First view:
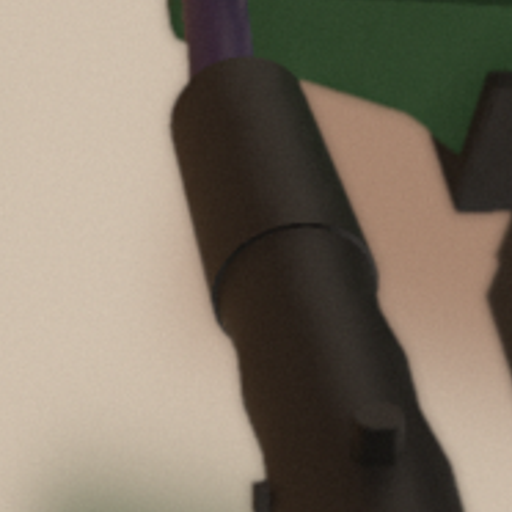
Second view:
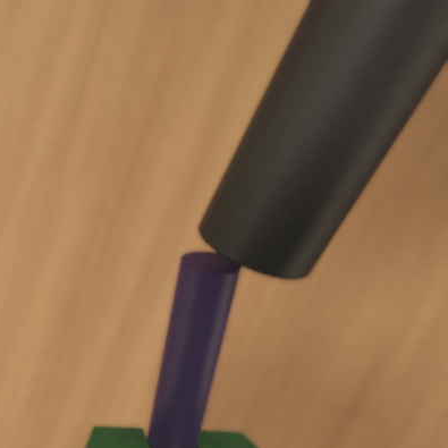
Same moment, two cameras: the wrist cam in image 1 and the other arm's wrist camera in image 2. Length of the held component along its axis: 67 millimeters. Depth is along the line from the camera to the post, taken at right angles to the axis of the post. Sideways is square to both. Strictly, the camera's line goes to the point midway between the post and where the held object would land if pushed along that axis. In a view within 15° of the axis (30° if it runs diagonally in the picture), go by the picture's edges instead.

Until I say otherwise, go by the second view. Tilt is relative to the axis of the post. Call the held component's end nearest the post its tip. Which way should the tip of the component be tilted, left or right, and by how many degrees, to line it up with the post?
Right, 14 degrees
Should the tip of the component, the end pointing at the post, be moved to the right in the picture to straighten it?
Yes
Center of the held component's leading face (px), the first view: (237, 118)
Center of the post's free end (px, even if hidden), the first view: (227, 137)
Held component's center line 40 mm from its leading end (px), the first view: (349, 458)
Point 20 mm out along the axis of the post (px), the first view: (245, 328)
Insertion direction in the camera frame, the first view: [0.06, -0.76, 0.64]
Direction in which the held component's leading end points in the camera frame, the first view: [0.01, -0.58, 0.81]
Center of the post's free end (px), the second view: (210, 262)
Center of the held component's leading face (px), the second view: (251, 250)
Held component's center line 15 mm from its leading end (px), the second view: (342, 89)
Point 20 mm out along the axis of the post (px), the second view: (260, 31)
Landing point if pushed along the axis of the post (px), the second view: (247, 264)
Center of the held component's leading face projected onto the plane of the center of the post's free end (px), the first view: (236, 105)
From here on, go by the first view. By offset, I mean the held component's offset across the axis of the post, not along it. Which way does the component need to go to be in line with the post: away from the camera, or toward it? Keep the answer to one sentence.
It needs to go away from the camera.
